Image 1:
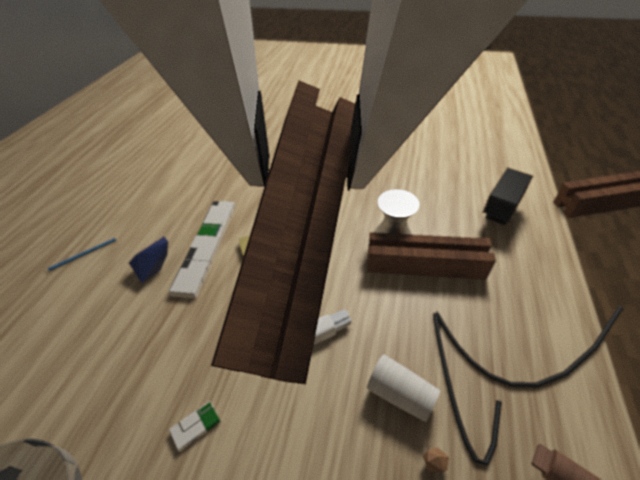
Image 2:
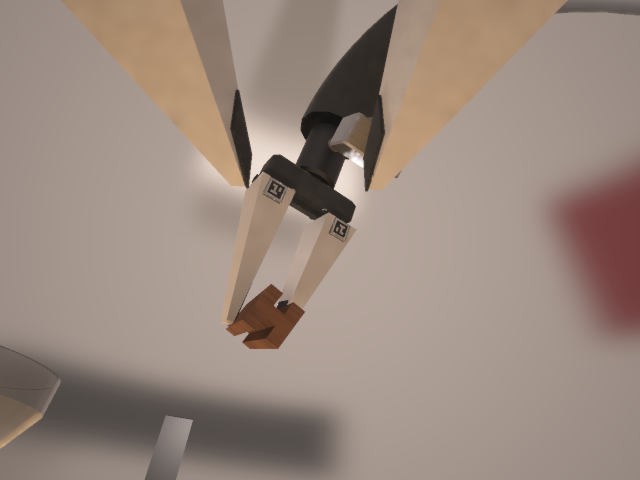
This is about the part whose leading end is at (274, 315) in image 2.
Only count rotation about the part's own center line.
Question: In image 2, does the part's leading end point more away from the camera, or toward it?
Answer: toward
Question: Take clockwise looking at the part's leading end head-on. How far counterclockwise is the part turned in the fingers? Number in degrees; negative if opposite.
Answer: -16
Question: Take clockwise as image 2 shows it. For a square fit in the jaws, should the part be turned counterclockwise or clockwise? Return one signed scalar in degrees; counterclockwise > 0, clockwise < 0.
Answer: 16
